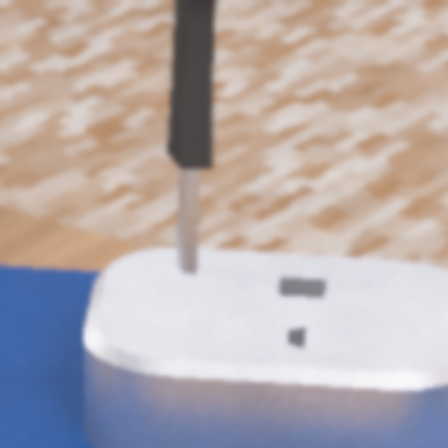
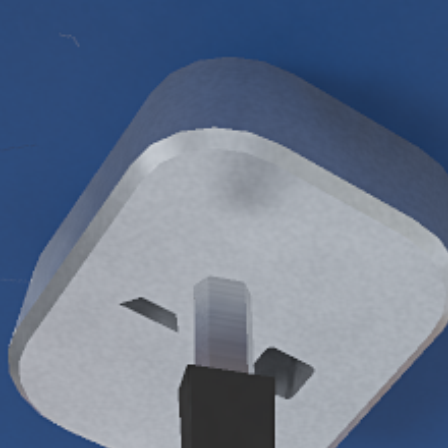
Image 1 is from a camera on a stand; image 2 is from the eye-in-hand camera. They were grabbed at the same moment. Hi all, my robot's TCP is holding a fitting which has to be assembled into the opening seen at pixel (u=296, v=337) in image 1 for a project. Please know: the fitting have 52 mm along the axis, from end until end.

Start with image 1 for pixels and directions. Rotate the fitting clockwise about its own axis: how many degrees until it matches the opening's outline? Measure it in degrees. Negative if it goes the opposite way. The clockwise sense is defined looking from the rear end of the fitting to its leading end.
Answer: 15

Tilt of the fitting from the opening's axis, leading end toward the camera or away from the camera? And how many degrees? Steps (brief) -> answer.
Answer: Leading end at (186, 269)
30 mm back along its center line: (193, 34)
If it were straight, that would be at (187, 45)
The difference has a component of 13.8 px away from the camera
At about 2.89 px/mm, that's 13.8 / 2.89 = 4.8 mm
Its rear end leans asin(4.8 / 30) = 9° that way, so its leading end points toward the camera
Final answer: Toward, 9°

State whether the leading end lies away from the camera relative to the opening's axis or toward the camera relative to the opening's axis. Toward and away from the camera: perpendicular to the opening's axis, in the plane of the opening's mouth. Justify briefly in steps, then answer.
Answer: Image 1: leading end at (186, 269), opening at (296, 337)
Image 2: leading end at (224, 284), opening at (153, 312)
Let g be the gap along the axis, d the offset away from image 1's camera, and s the offset to the right in image 1
s ≈ -13.9 mm
In image 1 it looks 7.9 mm out along the axis: 0.91 g + 0.41 d + 0.01 s = 7.9
In image 2 it looks 6.2 mm across the axis (right is positive): 0.97 d - 0.25 s = 6.2
Solving: g = 7.6 mm, d = 2.8 mm
Final answer: Away

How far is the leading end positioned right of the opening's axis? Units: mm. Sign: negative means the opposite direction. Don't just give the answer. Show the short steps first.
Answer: Leading end at (186, 269), opening at (296, 337)
Gap along the axis ≈ 7.5 mm
Pushed straight in, it lands at (185, 323)
Its miss has a component of 110.9 px left
Scale that way ≈ 7.97 px/mm
Offset = 110.9 / 7.97 = 13.9 mm
Final answer: -13.9

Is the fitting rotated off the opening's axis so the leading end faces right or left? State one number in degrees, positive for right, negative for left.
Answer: -1

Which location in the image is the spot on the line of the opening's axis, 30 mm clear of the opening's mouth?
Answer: (301, 116)

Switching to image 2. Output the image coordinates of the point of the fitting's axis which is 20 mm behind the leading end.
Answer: (228, 431)

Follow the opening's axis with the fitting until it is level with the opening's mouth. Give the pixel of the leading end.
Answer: (233, 239)

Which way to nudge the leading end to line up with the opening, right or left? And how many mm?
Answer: Left, 6.5 mm

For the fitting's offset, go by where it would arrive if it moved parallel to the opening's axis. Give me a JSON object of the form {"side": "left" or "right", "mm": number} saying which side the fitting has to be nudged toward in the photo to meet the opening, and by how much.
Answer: {"side": "left", "mm": 6.5}
